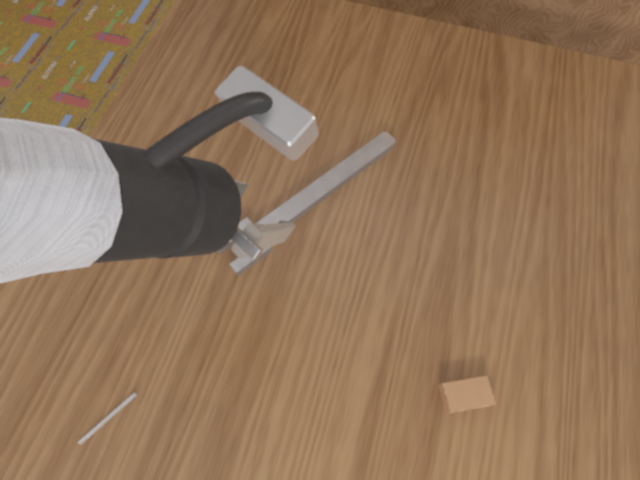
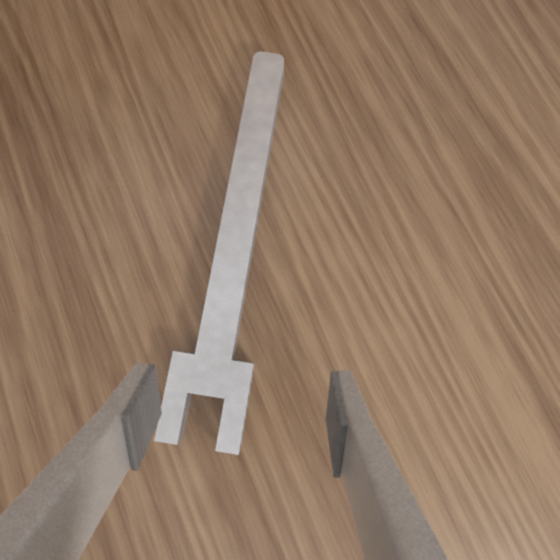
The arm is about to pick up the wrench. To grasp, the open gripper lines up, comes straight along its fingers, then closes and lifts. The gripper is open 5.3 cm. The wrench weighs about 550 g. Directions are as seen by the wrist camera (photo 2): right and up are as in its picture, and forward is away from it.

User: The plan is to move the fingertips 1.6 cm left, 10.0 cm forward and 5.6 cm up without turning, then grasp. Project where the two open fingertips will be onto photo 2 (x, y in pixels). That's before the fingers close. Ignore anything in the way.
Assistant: (188, 243) and (278, 246)

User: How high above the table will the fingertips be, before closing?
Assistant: 1.2 cm

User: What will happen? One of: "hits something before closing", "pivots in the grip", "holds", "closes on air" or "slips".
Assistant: holds

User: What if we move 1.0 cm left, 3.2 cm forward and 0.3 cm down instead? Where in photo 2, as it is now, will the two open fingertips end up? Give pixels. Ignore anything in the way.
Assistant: (160, 372) and (292, 377)

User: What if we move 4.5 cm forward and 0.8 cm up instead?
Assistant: (193, 339) and (314, 343)
